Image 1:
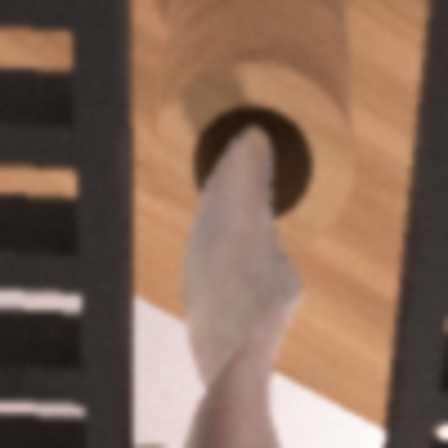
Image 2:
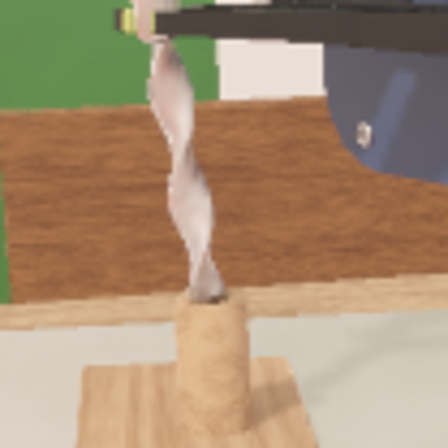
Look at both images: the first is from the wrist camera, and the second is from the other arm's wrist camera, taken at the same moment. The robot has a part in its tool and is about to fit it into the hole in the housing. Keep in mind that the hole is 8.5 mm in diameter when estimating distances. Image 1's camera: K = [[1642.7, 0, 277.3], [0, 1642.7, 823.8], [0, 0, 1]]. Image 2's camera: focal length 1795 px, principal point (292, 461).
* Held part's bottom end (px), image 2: (206, 294)
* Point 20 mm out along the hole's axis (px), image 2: (206, 194)
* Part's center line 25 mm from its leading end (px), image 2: (184, 167)
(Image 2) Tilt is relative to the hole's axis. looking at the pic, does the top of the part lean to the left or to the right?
left
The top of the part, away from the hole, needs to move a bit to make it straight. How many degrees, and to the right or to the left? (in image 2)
7° to the right
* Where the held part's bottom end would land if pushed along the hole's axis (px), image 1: (244, 173)
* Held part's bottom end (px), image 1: (243, 178)
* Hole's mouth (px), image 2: (210, 298)
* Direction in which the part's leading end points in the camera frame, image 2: [0.15, 0.90, 0.41]
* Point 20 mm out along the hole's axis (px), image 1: (246, 319)
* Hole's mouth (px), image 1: (252, 165)
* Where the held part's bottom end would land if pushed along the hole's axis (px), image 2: (206, 298)
